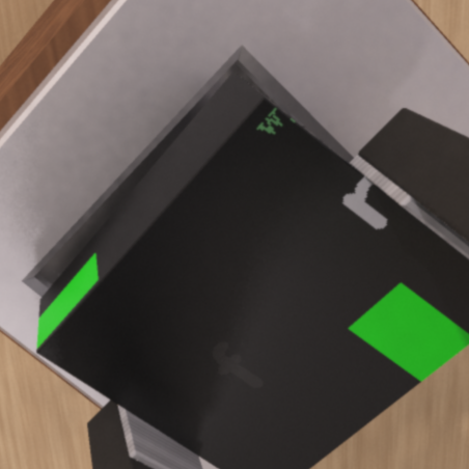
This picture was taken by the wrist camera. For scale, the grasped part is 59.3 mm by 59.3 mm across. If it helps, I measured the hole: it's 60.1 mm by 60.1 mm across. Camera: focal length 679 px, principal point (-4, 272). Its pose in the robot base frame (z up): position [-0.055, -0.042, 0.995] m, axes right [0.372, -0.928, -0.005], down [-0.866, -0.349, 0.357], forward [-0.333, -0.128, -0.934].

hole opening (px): (231, 265)
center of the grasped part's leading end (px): (239, 274)
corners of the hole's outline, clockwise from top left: (241, 60), (432, 251), (223, 433), (34, 280)
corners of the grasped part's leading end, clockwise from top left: (233, 70), (459, 249), (244, 433), (40, 298)
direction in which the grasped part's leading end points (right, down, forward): [0.09, -0.45, 0.89]
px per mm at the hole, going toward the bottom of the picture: 4.4
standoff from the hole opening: 5.4 mm
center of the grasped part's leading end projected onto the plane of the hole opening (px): (231, 265)
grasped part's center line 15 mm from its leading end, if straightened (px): (266, 303)
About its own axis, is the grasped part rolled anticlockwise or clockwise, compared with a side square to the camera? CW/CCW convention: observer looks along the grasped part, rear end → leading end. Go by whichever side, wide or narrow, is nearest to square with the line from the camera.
anticlockwise
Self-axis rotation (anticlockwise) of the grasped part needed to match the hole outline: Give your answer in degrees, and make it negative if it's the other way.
-6
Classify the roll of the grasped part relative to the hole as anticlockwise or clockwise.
anticlockwise
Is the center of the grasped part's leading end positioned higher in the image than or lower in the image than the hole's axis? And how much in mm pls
0.0 mm
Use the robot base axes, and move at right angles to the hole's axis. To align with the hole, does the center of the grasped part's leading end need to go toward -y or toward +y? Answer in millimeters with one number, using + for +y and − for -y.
0.0
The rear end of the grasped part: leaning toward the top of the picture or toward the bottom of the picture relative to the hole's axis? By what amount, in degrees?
down, 6°
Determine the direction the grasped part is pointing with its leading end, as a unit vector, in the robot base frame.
[0.13, -0.04, -0.99]
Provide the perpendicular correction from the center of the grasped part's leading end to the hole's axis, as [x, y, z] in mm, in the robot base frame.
[0.0, 0.0, 0.0]
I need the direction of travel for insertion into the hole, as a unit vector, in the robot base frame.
[0.00, 0.00, -1.00]
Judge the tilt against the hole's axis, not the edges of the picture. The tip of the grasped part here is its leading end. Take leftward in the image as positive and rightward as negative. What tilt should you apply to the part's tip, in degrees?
5°
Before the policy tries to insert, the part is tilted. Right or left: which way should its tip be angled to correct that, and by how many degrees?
Left, 5 degrees
